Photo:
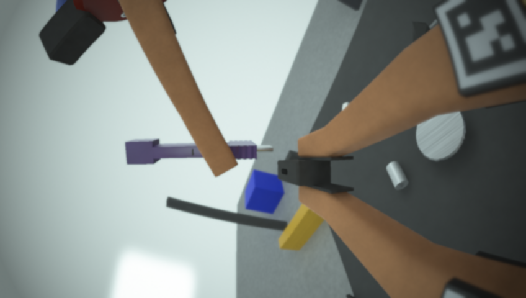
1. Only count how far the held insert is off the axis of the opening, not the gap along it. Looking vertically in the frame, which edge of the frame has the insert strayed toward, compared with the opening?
The top edge
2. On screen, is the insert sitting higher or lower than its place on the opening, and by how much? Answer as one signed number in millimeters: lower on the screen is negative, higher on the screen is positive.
+11 mm
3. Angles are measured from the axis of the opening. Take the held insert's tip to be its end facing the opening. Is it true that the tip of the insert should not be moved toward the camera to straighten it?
Yes
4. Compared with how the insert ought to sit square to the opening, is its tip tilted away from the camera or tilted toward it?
Toward it
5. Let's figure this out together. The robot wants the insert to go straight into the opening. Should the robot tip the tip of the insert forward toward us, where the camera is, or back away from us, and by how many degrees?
Back away from us, 2 degrees.
